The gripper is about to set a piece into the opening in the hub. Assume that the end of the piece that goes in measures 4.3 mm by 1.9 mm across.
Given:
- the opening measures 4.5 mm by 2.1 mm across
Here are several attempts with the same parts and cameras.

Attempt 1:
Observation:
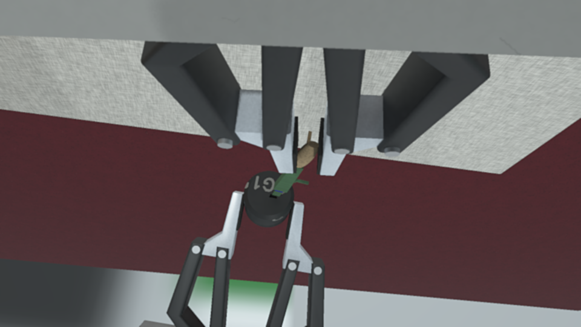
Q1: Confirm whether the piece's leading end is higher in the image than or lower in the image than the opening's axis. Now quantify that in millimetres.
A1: higher, 0.4 mm

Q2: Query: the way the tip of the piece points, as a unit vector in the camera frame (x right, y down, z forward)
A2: [-0.23, 0.33, 0.92]

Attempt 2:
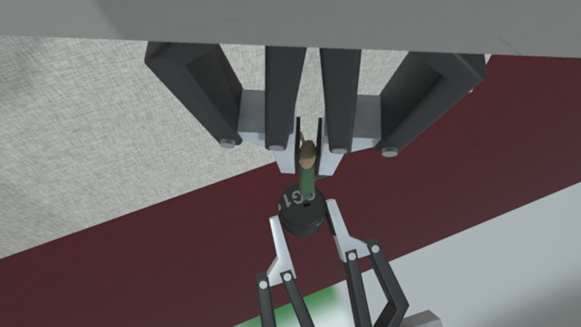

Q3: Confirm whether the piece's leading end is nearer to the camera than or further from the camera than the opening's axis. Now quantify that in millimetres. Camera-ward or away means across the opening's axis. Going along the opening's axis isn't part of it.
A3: nearer, 0.1 mm

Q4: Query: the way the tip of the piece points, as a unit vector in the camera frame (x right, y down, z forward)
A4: [0.03, 0.37, 0.93]

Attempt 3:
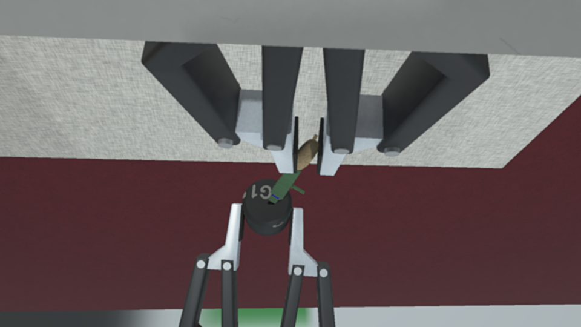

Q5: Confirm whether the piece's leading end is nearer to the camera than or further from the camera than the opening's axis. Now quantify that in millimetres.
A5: nearer, 1.2 mm

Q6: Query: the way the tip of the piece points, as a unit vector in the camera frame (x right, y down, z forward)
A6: [-0.26, 0.39, 0.89]

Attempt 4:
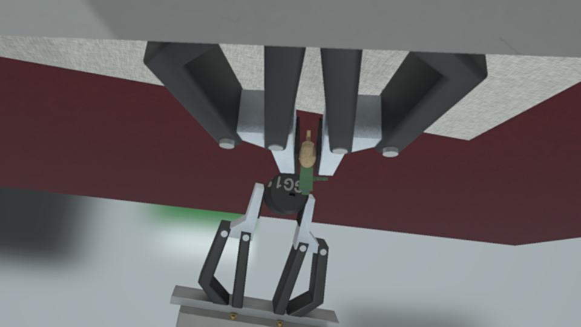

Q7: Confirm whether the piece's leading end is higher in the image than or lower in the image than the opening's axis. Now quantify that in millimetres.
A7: lower, 2.7 mm

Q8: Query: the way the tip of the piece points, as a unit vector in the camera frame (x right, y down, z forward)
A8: [0.02, 0.33, 0.95]

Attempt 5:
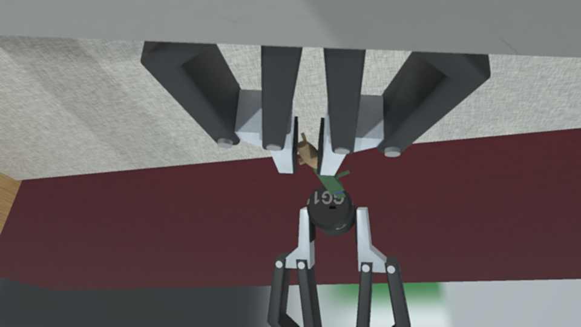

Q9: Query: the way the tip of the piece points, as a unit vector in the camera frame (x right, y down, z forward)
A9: [0.33, 0.35, 0.88]

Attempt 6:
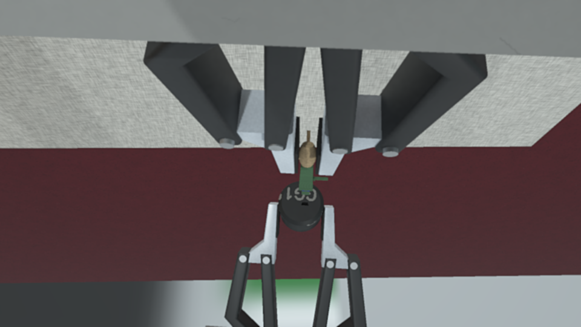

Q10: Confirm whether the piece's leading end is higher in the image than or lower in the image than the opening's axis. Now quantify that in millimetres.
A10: 0.0 mm

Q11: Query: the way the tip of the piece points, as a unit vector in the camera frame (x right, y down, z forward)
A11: [0.02, 0.33, 0.95]

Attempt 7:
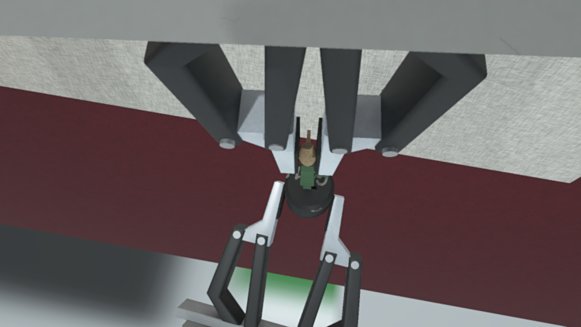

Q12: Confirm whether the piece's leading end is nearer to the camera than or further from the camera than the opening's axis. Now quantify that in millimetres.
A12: nearer, 0.9 mm

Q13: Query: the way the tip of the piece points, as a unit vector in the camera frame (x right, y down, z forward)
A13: [0.04, 0.27, 0.96]
